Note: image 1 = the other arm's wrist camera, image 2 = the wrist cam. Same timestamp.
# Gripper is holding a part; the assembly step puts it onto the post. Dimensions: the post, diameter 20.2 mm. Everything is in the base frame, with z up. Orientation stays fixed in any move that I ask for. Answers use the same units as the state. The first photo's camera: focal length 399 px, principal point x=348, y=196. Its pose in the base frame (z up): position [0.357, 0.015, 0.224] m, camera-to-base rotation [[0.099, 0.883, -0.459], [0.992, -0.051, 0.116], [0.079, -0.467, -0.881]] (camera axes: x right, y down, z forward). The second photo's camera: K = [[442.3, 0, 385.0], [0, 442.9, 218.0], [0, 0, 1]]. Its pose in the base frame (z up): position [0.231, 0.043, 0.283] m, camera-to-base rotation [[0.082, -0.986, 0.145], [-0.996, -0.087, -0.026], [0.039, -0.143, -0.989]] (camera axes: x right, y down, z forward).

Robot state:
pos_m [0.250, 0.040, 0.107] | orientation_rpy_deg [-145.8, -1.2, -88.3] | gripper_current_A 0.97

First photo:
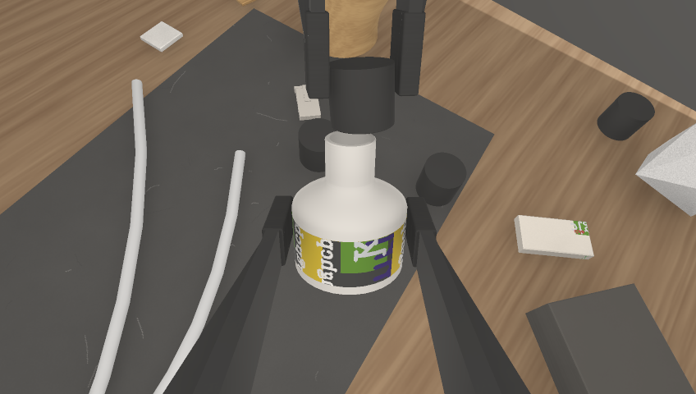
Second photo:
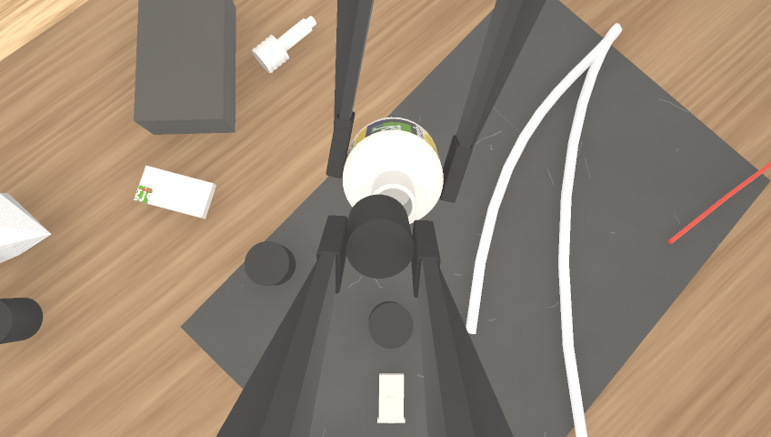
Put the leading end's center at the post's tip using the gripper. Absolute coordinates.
[0.257, 0.034, 0.108]
